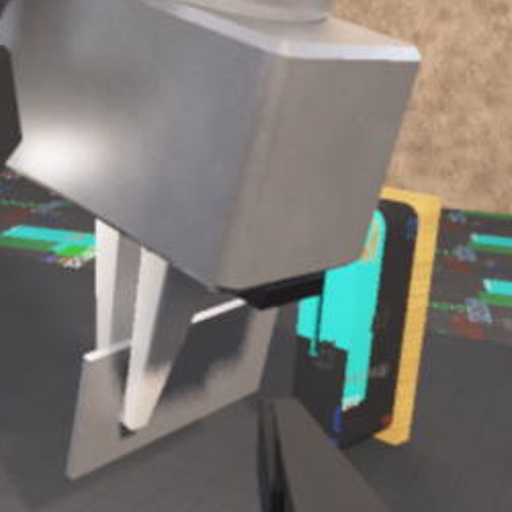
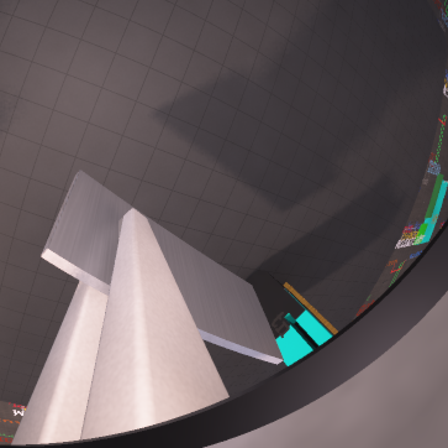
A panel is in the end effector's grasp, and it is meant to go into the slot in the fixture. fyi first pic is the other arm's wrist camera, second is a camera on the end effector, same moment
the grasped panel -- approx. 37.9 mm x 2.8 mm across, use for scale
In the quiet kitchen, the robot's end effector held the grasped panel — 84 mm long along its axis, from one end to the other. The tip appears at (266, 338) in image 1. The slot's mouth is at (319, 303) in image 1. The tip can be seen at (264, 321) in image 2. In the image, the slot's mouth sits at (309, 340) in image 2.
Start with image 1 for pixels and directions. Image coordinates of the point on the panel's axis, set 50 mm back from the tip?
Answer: (163, 382)

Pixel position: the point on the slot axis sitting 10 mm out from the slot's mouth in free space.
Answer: (301, 308)

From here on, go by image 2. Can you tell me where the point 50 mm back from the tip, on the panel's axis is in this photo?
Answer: (166, 269)

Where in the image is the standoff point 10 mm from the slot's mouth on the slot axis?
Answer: (301, 335)

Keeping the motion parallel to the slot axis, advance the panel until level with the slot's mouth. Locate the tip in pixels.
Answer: (295, 339)

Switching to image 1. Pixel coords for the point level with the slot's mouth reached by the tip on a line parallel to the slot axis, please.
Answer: (327, 322)

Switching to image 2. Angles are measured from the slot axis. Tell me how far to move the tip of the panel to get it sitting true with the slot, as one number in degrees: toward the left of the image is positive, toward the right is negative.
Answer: 4°

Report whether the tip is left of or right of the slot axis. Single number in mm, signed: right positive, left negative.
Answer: -5

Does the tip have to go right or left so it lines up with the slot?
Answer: Right

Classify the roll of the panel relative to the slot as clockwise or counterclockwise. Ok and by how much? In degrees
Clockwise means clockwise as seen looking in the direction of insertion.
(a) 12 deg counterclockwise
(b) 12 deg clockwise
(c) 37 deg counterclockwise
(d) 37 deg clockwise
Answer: b

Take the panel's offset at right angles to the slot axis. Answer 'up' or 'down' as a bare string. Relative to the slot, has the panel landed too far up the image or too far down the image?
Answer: up

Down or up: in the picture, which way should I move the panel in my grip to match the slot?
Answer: down

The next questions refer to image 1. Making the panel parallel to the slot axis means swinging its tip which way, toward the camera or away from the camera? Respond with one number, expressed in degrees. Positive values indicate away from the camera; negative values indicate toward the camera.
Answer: -2

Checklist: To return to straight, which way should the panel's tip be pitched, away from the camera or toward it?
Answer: The tip should be pitched 2° toward the camera.

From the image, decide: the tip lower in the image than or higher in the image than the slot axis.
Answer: Lower
